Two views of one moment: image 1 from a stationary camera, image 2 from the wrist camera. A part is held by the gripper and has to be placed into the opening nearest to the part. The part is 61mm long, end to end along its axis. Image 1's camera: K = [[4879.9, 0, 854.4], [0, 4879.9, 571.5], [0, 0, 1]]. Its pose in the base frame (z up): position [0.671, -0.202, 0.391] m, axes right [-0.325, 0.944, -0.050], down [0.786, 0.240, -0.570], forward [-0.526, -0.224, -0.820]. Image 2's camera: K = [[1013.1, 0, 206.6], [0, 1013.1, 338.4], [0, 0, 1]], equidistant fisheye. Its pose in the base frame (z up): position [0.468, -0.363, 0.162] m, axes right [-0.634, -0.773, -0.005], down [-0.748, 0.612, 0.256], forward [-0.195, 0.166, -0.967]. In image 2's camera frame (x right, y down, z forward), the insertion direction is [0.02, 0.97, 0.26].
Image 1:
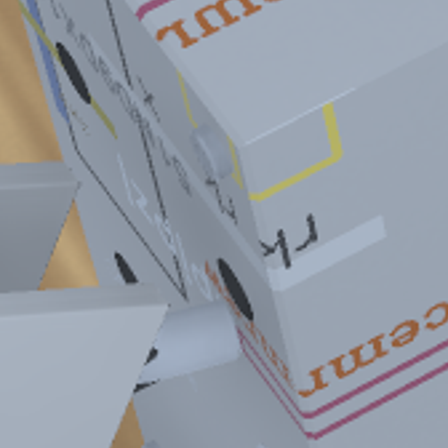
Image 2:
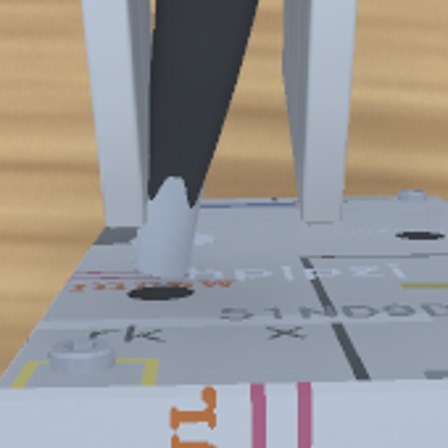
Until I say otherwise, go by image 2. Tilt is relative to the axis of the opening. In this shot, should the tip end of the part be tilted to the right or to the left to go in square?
It should be tilted to the right.

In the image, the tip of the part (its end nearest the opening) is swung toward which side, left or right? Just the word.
left

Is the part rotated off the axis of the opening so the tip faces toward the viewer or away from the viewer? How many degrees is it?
away, 7°

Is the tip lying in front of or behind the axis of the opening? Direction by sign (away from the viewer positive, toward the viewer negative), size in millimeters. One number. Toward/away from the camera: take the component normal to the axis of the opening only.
4.1

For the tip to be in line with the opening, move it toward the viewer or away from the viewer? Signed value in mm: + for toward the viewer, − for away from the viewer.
4.1
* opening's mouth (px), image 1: (235,289)
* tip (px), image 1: (230,329)
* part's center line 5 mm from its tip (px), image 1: (172,344)
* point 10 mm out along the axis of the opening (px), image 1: (129,345)
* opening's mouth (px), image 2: (160,292)
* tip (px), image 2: (159,269)
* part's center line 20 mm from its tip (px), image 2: (197,53)
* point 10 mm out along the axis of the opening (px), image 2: (156,179)
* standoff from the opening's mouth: 1.4 mm
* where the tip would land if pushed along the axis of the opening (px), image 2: (160,283)
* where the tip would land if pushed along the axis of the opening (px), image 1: (244,321)
